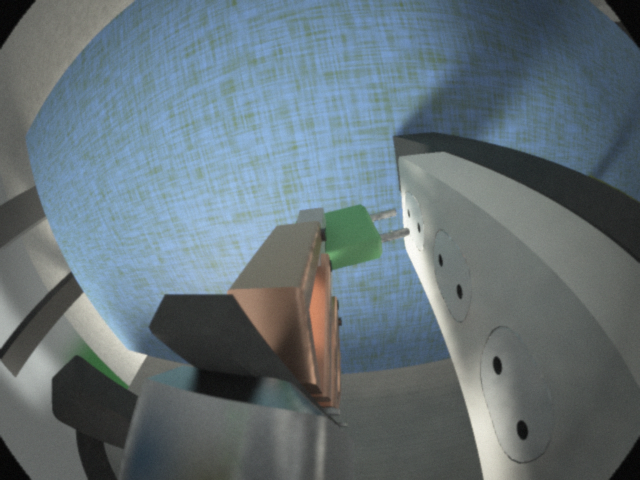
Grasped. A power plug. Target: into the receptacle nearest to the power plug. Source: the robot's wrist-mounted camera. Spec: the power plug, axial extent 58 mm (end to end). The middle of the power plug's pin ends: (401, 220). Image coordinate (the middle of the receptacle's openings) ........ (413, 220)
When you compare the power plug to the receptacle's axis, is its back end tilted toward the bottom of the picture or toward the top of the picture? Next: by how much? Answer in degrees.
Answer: down, 4.9°
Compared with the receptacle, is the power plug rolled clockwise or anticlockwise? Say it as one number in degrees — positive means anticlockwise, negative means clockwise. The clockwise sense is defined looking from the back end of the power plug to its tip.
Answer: -10.5
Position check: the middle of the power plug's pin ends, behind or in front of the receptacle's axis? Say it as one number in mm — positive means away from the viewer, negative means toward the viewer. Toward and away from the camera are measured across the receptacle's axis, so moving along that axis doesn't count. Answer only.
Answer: -1
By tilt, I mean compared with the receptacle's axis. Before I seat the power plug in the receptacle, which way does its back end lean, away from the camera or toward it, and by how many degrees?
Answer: Toward the camera, by 5.3 degrees.
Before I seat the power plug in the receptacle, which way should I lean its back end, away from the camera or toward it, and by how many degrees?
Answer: Away from the camera, by 5.3 degrees.
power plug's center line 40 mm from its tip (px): (328, 239)
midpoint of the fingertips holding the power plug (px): (316, 235)
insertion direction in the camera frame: [0.97, -0.16, -0.16]
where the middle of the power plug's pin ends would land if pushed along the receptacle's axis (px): (413, 219)
